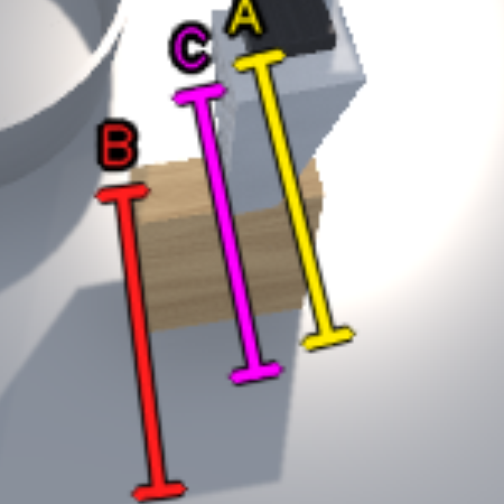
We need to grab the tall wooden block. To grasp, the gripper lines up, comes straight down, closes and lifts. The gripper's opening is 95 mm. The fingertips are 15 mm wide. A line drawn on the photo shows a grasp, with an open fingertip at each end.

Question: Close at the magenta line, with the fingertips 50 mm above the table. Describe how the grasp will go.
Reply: It's held firmly, and lifts cleanly.
